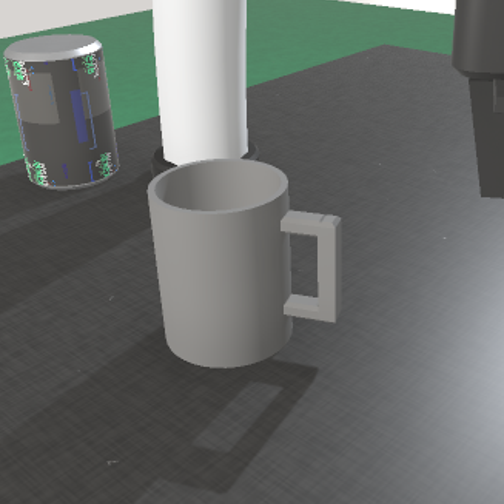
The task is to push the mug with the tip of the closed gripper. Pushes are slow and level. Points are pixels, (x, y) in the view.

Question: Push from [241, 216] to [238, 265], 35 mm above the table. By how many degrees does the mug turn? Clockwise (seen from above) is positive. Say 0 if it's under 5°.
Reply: 0
